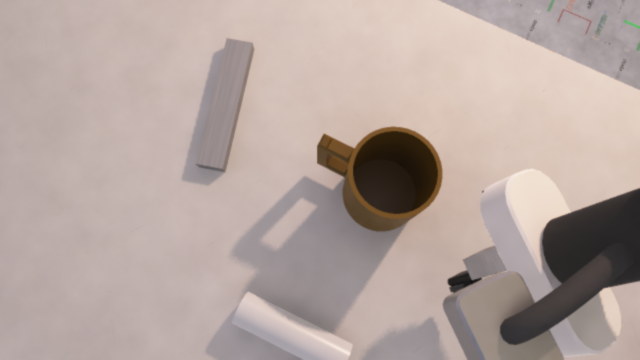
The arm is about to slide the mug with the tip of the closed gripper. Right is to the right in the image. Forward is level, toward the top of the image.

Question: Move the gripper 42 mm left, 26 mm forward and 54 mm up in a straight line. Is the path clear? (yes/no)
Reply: yes
